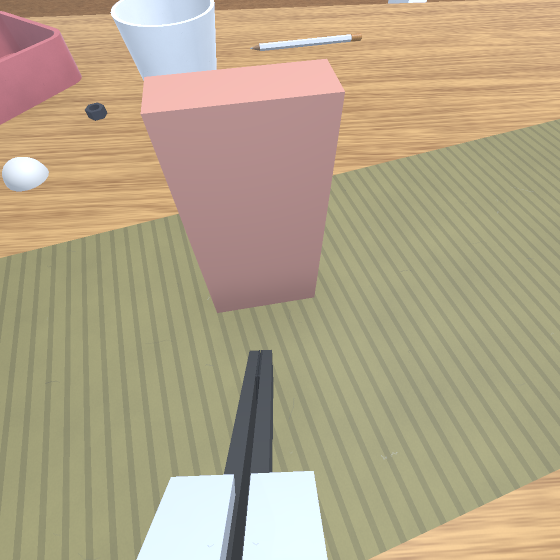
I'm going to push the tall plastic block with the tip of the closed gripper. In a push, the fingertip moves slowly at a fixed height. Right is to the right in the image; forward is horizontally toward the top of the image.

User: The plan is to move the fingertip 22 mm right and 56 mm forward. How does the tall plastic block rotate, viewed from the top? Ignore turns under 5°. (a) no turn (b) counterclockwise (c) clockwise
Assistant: b

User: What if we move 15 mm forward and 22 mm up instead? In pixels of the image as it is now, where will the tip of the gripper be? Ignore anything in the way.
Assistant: [259, 321]

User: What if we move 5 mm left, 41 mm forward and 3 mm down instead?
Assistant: [255, 301]
